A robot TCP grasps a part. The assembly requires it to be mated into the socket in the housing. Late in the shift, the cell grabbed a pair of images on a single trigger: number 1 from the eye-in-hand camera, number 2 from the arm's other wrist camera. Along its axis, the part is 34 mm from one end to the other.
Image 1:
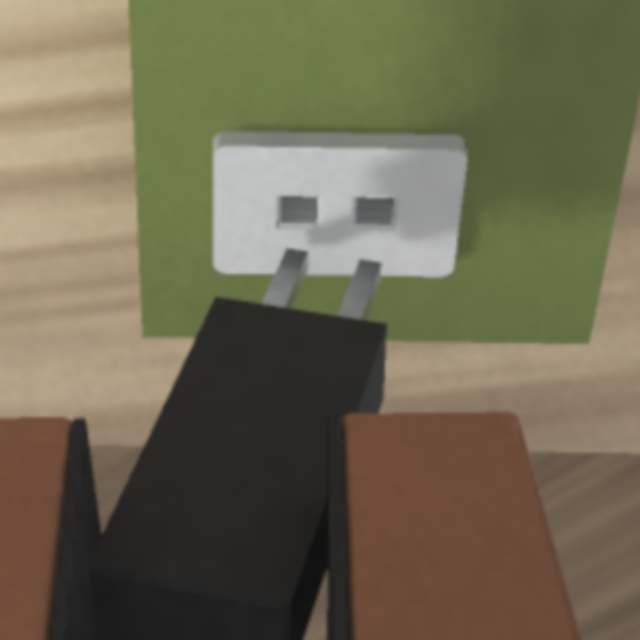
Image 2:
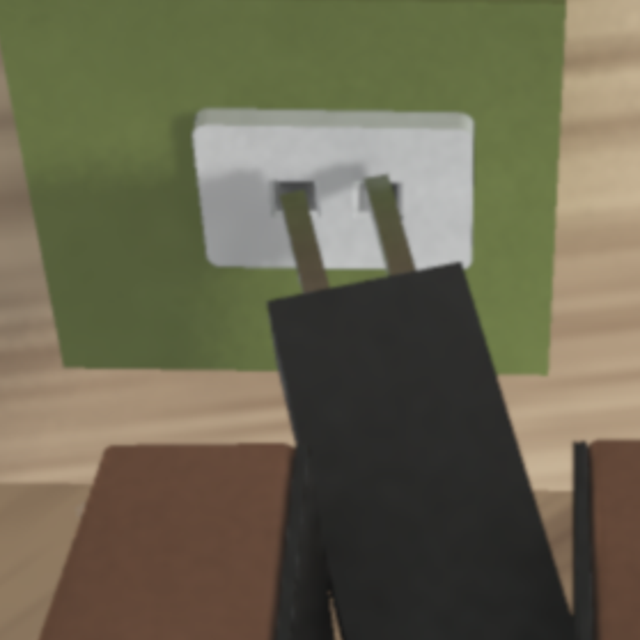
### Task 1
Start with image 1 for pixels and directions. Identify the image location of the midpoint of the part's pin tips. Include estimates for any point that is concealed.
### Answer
[333, 263]
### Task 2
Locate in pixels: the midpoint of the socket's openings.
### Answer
[337, 213]
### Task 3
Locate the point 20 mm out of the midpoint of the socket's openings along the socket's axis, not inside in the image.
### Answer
[344, 438]
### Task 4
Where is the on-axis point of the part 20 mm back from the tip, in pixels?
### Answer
[256, 455]
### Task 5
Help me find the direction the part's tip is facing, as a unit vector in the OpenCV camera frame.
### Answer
[0.25, -0.58, 0.77]
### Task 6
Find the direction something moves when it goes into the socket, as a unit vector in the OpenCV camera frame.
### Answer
[0.00, -0.71, 0.71]
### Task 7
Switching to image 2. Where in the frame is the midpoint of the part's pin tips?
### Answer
[334, 192]
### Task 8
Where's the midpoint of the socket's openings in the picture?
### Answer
[336, 200]
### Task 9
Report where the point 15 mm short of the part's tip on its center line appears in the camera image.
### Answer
[389, 392]
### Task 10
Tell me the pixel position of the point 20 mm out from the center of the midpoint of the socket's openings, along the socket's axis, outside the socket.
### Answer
[313, 445]
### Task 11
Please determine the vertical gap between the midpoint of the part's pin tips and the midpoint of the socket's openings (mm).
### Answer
2.2
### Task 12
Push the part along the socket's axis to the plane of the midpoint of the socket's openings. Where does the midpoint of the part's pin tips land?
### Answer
[337, 168]
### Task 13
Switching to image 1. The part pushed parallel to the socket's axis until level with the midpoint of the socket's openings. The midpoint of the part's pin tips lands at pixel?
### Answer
[332, 241]
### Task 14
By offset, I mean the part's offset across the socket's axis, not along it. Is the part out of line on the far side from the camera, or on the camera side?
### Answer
On the far side from the camera, 2.6 mm.
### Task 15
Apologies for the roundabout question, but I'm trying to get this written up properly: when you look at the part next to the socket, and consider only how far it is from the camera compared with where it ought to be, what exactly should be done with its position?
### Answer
Move it closer to the camera
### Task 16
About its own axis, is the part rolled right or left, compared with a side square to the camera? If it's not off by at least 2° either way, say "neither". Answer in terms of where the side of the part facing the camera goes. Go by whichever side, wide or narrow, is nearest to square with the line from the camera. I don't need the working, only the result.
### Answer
Left
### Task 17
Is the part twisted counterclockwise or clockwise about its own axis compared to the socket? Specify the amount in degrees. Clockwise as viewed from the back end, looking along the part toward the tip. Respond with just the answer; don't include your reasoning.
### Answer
2° counterclockwise
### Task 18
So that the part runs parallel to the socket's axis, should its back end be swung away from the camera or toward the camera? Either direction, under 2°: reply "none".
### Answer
Away
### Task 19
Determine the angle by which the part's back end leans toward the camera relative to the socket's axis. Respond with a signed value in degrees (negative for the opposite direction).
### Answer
9
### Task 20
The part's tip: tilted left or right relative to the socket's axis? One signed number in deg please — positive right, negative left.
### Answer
14
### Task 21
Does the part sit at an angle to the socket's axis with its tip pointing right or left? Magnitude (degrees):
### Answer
14° right
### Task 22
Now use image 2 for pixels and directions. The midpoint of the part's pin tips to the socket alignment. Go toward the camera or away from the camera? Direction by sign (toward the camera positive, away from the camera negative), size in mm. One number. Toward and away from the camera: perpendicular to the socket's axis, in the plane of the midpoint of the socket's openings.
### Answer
-2.6
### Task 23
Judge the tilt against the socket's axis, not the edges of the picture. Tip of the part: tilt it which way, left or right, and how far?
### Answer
16° to the right
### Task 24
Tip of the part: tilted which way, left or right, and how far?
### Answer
16° to the left
